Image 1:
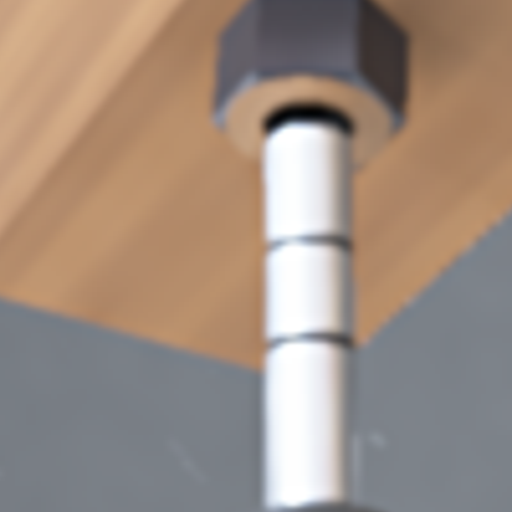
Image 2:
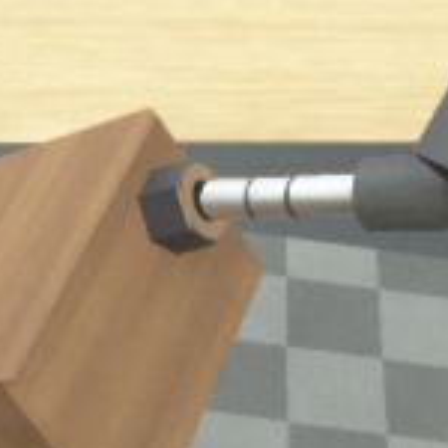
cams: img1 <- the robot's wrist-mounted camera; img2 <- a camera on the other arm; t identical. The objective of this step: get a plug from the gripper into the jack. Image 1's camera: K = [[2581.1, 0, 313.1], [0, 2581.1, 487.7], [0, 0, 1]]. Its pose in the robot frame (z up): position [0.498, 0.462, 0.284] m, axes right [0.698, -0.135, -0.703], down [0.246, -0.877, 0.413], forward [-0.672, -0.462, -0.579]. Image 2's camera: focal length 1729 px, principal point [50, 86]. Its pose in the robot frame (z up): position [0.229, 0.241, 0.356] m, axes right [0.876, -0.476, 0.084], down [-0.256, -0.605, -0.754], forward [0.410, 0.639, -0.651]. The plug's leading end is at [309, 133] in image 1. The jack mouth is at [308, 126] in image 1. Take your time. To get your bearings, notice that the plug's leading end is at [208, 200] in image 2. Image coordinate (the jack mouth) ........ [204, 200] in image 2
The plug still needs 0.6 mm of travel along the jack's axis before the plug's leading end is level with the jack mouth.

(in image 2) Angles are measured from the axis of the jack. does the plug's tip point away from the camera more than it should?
yes
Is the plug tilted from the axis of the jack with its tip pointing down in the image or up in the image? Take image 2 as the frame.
Up
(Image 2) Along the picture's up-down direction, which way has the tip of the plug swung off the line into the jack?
Upward
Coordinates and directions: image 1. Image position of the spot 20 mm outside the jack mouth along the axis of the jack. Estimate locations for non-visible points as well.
[294, 360]
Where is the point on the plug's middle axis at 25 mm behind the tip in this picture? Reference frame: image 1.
[313, 456]
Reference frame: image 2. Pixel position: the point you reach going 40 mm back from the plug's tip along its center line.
[430, 192]
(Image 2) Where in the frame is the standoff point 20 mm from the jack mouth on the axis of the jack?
[308, 171]
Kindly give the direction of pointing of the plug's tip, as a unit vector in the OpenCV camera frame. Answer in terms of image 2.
[-0.76, 0.07, 0.65]
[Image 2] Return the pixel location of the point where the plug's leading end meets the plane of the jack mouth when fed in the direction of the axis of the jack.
[205, 200]
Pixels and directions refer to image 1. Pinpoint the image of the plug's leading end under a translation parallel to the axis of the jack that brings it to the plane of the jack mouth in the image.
[310, 126]
